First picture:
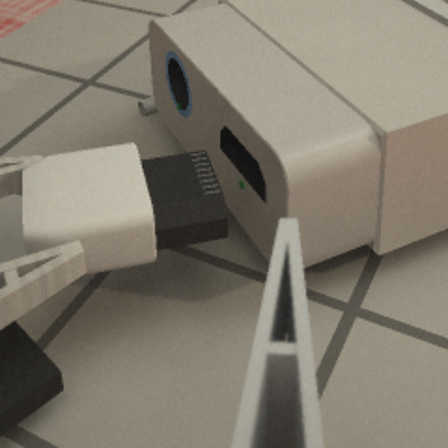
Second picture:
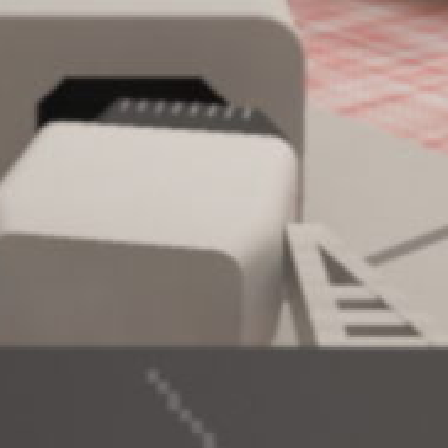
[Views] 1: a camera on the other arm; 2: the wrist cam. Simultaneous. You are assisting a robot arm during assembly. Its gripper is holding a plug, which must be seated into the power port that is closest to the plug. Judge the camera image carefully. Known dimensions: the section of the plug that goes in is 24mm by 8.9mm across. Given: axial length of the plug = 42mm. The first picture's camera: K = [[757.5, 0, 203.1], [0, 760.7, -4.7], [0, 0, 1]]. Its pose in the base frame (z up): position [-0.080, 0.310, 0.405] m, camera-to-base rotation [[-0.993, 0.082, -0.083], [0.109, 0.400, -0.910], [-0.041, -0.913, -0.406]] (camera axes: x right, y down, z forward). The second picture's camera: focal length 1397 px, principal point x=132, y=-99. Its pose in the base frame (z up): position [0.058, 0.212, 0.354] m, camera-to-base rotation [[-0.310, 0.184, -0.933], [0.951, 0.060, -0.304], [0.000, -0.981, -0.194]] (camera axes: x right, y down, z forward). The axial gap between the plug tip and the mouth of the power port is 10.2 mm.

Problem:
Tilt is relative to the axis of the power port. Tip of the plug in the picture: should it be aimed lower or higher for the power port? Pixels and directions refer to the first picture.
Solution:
higher

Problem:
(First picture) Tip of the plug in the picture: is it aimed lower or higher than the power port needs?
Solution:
lower

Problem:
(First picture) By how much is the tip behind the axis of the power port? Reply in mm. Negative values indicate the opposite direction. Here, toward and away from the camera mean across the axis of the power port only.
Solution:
-5

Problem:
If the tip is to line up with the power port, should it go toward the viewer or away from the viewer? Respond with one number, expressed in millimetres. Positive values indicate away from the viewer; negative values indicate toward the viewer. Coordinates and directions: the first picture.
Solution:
5

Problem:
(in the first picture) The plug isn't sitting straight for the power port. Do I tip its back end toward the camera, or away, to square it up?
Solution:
Toward
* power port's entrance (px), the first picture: x=241, y=159
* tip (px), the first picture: x=215, y=186
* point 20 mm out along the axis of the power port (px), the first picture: x=164, y=183
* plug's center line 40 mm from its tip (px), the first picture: x=37, y=217
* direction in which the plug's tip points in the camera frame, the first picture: [0.97, -0.11, 0.20]
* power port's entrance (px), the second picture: x=132, y=111
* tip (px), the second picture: x=188, y=139
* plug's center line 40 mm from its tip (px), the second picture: x=119, y=288
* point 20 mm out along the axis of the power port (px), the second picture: x=132, y=172
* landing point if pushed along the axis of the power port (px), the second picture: x=185, y=110
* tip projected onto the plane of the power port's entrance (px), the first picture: x=254, y=174

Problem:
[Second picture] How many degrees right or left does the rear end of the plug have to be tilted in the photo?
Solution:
11° right.

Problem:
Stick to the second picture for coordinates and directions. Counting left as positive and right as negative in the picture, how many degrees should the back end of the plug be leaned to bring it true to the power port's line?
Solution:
-11°

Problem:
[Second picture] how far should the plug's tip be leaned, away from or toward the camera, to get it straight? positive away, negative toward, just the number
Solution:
-2°

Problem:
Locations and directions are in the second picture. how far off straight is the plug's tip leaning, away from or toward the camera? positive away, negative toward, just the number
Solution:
+2°
